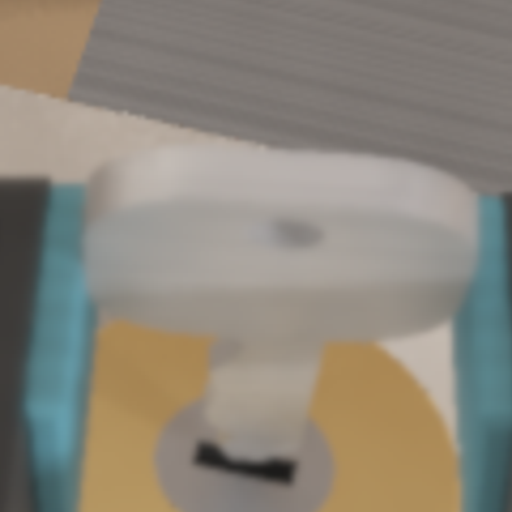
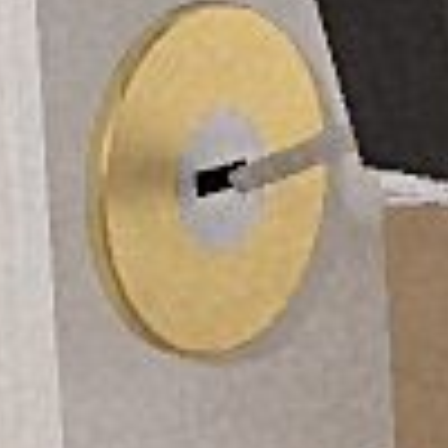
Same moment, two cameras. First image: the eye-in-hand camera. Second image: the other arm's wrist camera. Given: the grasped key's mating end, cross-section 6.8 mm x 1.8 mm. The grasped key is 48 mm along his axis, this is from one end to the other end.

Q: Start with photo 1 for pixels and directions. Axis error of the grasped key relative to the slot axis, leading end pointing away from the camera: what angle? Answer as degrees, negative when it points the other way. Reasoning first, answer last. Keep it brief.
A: Leading end at (247, 447)
30 mm back along its center line: (270, 302)
If it were straight, that would be at (300, 155)
The difference has a component of 129.7 px toward the camera
At about 12.75 px/mm, that's 129.7 / 12.75 = 10.2 mm
Its tail end leans asin(10.2 / 30) = 20° that way, so its leading end points away from the camera
=> 20

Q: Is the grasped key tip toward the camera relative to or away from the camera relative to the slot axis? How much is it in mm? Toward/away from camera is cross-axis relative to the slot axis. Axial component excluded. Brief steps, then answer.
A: Photo 1: leading end at (247, 447), slot at (245, 463)
Photo 2: leading end at (238, 179), slot at (221, 178)
Let g be the gap along the axis, d the offset away from photo 1's camera, and s the offset to the right in photo 1
s ≈ 0.0 mm
In photo 1 it looks 1.2 mm out along the axis: 0.58 g + 0.81 d = 1.2
In photo 2 it looks 0.0 mm across the axis (down is positive): 0.96 d + 0.28 s = 0.0
Solving: g = 2.1 mm, d = 0.0 mm
=> 0.0 mm

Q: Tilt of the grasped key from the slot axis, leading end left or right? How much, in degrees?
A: 0 deg

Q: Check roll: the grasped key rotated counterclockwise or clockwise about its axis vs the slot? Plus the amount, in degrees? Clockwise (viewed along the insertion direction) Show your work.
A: Across its leading end, its midline runs from (233, 446) to (262, 447)
Matched to the slot, that would run from (233, 443) to (261, 450)
So it's rolled about 11° counterclockwise
=> 11 deg counterclockwise
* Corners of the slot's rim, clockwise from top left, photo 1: (198, 439), (298, 461), (292, 487), (191, 465)
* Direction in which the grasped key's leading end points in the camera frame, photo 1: [-0.14, 0.28, 0.95]
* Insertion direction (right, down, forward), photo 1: [-0.19, 0.58, 0.79]
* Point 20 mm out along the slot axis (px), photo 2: (405, 192)
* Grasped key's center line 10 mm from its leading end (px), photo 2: (320, 147)
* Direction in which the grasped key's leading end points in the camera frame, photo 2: [-0.76, 0.34, 0.56]
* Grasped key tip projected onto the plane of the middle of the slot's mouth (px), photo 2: (221, 178)
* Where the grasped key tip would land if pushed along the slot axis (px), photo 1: (244, 462)
